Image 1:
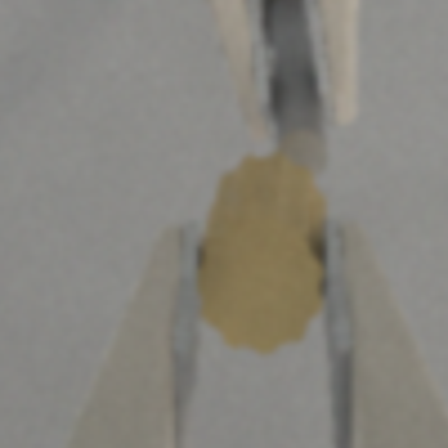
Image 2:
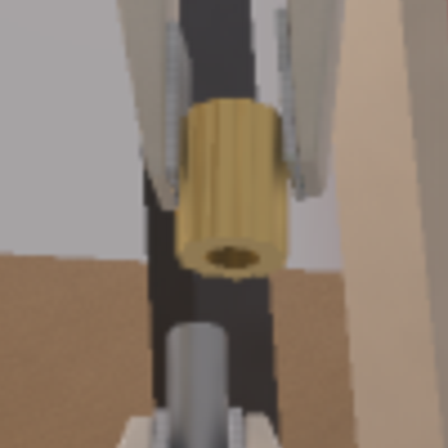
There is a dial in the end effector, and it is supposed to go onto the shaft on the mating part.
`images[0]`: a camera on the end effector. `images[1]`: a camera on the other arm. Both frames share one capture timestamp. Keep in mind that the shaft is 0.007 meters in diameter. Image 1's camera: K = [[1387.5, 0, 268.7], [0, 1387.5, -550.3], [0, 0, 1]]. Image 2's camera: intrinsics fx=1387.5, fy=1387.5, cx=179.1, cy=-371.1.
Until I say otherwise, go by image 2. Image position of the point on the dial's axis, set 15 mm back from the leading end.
x=234, y=145

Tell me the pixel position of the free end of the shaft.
x=197, y=334

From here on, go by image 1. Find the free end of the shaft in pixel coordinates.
x=301, y=156

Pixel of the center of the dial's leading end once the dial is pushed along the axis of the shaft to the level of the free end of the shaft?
x=268, y=174

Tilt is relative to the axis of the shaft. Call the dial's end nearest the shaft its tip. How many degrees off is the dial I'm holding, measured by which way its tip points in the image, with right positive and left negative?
3.8°

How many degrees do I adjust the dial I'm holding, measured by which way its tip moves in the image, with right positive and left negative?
-3.8°

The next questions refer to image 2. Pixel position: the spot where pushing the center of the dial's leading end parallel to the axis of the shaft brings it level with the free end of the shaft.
x=235, y=339

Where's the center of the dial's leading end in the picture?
x=232, y=258

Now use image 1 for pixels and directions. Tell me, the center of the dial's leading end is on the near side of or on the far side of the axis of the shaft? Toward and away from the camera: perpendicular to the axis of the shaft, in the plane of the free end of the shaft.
Far side

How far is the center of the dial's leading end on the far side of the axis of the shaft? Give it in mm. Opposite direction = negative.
2.1

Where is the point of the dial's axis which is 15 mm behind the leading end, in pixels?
x=261, y=269

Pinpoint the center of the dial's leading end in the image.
x=269, y=213

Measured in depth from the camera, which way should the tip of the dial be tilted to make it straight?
Toward the camera

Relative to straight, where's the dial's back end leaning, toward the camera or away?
It's leaning toward the camera.

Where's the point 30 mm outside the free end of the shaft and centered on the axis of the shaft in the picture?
x=311, y=283

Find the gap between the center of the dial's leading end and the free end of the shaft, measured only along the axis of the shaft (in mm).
10.2 mm

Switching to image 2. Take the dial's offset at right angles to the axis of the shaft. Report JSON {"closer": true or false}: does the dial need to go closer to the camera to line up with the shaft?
{"closer": true}
